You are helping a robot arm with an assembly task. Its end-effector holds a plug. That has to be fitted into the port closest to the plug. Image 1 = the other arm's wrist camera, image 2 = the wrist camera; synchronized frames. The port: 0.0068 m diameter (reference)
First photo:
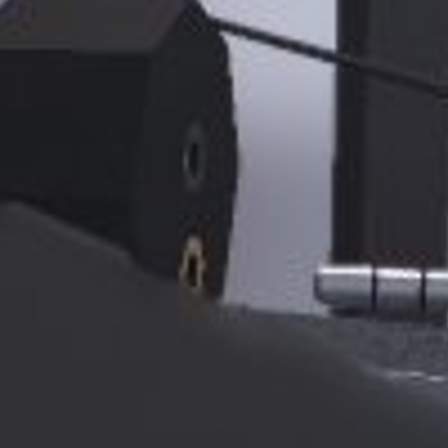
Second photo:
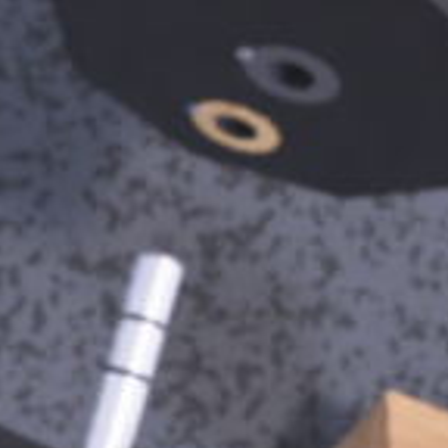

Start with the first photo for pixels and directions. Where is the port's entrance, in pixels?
[192, 273]
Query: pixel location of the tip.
[315, 284]
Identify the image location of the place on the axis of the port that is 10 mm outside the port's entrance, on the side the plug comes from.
[250, 277]
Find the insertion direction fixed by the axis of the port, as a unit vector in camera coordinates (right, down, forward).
[-0.92, -0.04, 0.39]
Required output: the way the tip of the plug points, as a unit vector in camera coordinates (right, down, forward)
[-0.96, -0.03, 0.28]
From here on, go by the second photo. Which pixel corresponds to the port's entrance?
[235, 127]
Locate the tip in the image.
[160, 257]
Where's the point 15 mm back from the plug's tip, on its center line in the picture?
[130, 362]
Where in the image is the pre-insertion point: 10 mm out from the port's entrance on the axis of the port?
[208, 191]
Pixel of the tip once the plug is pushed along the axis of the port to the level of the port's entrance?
[219, 120]
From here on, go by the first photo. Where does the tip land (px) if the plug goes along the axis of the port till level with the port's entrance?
[187, 276]
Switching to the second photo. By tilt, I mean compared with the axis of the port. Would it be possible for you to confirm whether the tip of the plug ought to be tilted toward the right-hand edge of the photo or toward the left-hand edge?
It ought to be tilted toward the right-hand edge.
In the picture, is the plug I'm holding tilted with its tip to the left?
Yes
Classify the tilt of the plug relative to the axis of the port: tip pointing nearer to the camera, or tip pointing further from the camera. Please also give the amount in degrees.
1° nearer
